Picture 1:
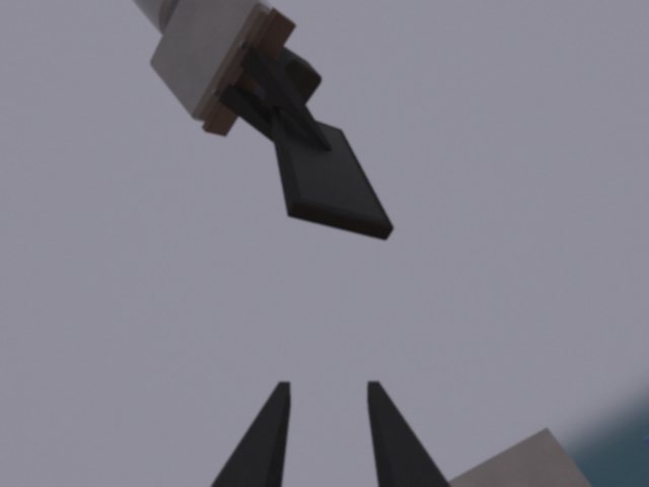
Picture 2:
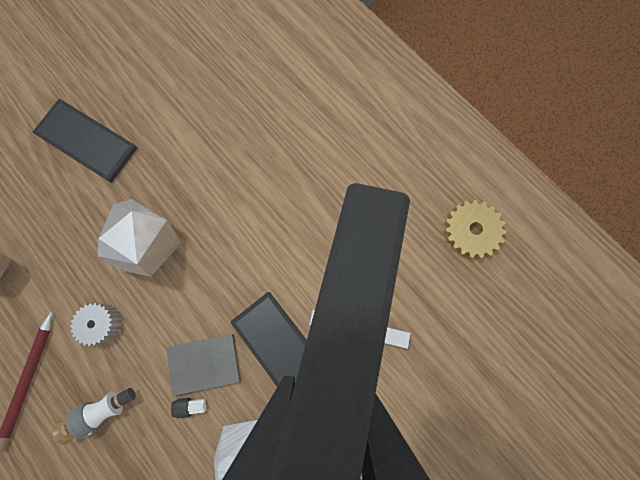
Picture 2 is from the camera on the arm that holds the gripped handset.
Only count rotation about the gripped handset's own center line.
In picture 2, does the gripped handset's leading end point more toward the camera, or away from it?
Away
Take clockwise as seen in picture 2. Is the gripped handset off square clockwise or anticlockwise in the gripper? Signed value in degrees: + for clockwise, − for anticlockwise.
15
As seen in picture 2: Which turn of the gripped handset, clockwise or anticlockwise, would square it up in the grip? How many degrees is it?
Anticlockwise, 15°
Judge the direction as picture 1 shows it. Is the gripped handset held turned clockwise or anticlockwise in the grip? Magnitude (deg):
Anticlockwise, 15°
